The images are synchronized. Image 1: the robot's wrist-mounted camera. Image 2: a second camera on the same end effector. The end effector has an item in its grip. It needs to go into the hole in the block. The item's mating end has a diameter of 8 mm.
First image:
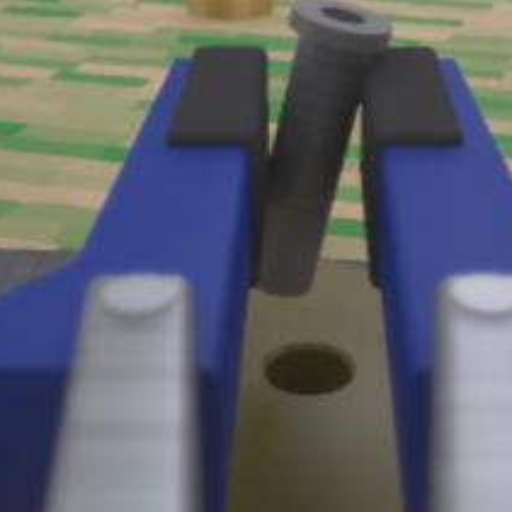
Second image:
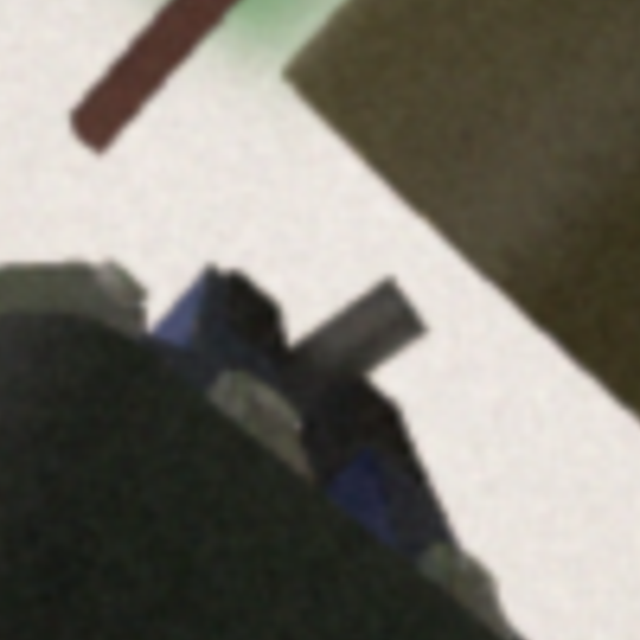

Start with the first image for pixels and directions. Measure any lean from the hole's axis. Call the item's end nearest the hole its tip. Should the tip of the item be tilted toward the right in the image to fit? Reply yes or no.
yes
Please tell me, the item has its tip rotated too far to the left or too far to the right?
Too far to the left.
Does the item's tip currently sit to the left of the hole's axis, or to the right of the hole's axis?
left
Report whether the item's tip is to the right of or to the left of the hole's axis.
left
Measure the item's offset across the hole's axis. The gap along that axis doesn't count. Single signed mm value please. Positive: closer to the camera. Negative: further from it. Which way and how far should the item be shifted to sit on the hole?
3.4
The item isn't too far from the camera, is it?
Yes, it is.
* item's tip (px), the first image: (277, 278)
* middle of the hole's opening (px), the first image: (308, 368)
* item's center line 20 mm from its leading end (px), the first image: (317, 117)
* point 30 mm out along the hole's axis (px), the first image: (312, 119)
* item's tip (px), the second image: (410, 302)
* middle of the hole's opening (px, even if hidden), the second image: (448, 224)
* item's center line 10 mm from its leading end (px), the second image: (338, 353)
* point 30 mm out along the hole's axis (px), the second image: (265, 421)
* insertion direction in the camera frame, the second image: [0.67, -0.73, -0.14]
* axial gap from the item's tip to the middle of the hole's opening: 9.5 mm
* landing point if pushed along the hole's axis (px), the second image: (467, 241)
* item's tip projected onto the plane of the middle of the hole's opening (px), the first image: (276, 351)
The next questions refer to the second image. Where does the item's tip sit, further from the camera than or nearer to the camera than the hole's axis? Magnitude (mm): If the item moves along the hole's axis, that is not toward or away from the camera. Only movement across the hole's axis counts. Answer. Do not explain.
4.1 mm further
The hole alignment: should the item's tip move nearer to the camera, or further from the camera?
nearer
